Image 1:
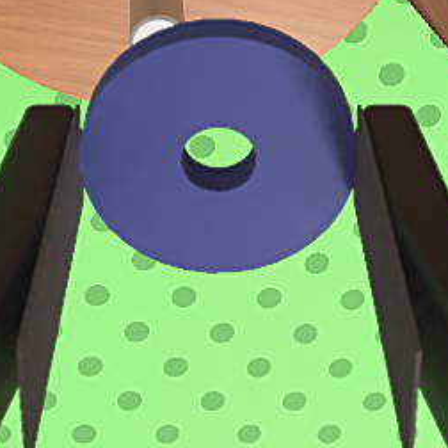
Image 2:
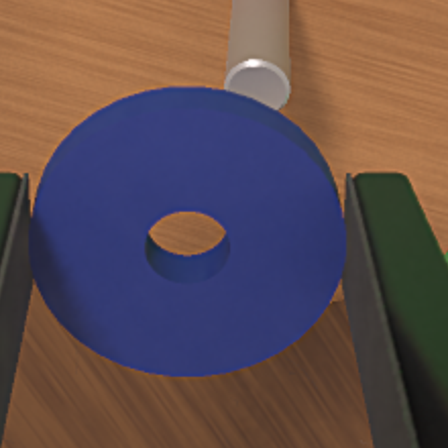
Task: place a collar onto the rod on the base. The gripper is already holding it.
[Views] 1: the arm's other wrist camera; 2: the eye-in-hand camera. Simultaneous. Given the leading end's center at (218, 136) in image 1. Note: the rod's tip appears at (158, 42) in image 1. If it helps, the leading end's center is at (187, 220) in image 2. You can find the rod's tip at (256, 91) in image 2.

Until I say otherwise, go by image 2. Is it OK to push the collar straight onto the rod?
No. Tilt the collar's rear end 5° left, pivoting on its leading end. Move the collar 8.3 mm right and 1.8 mm to the near side. Then guide it straight on.
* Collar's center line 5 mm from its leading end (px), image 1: (218, 159)
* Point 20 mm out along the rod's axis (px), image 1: (161, 111)
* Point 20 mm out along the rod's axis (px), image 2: (253, 174)
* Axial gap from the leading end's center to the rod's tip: 28.5 mm
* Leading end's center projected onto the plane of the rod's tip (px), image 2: (203, 95)
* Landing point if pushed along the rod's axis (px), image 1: (204, 34)
